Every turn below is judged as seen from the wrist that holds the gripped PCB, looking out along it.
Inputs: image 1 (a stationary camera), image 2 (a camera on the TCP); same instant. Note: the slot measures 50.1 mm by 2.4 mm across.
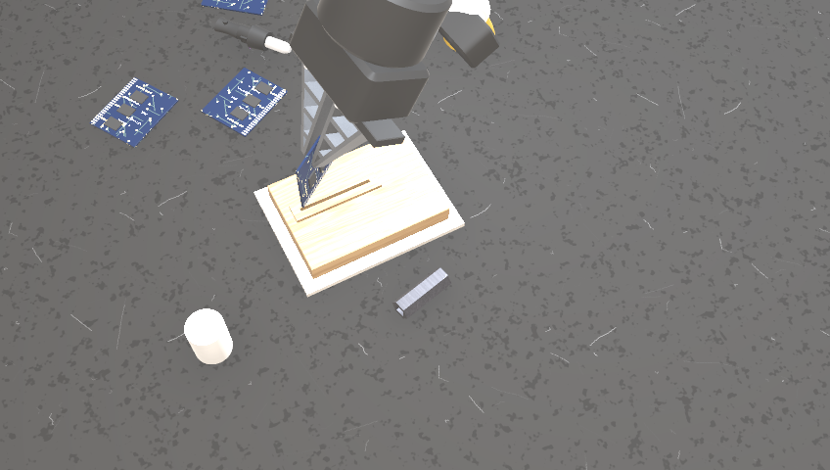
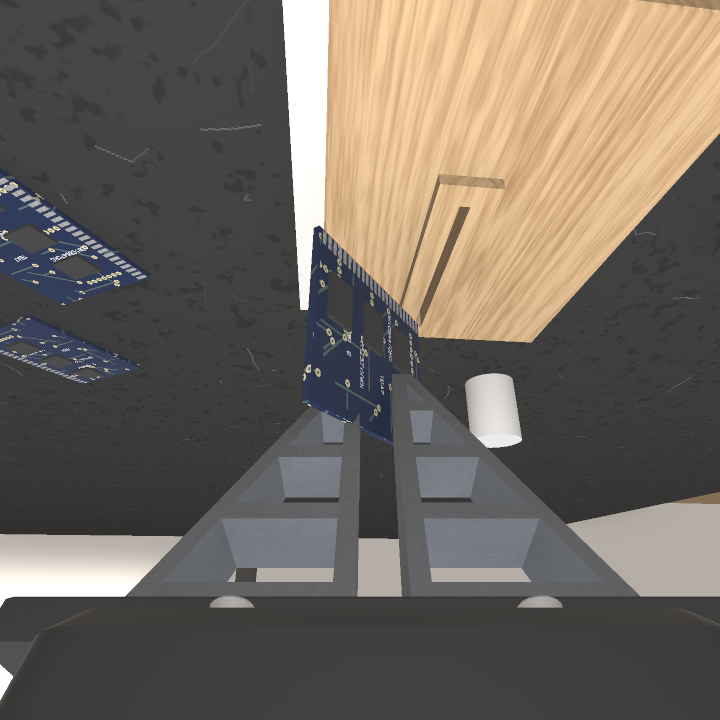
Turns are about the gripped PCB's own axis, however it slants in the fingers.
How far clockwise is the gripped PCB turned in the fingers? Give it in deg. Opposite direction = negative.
-31
